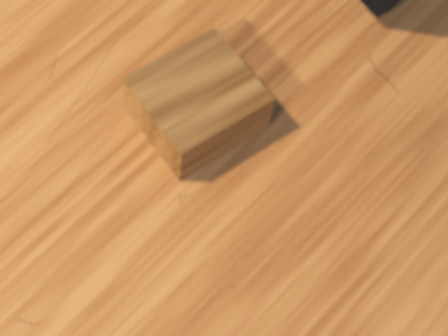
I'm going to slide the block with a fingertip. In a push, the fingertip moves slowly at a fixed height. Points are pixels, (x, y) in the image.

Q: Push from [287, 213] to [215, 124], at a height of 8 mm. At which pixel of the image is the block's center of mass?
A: [196, 103]

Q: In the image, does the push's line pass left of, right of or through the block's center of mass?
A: Through it

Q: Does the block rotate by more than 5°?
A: No.
